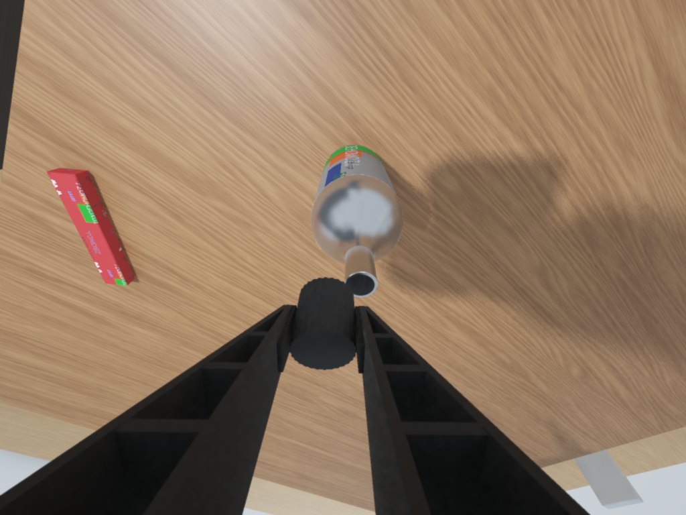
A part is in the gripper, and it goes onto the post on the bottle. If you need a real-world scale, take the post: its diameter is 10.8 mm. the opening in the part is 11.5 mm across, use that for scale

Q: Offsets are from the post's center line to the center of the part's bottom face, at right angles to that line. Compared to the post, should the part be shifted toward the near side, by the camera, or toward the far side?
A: Toward the near side, 2.0 mm.
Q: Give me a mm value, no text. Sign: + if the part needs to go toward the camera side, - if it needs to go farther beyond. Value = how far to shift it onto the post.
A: 2.0
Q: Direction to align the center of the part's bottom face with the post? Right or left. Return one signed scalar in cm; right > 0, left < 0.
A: 1.10
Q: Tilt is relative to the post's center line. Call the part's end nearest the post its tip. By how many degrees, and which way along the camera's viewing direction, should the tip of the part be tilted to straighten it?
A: 3° away from the camera
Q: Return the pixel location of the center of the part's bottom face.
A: x=326, y=297
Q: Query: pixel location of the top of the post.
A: x=361, y=285
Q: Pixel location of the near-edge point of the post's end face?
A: x=361, y=272
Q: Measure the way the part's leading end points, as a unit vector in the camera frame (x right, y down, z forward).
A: [0.00, -0.60, 0.80]
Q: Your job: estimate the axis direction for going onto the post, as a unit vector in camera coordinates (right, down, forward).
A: [0.01, -0.55, 0.83]
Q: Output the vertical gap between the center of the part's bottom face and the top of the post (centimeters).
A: 0.39
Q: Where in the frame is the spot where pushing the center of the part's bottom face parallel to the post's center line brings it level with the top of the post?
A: x=327, y=289
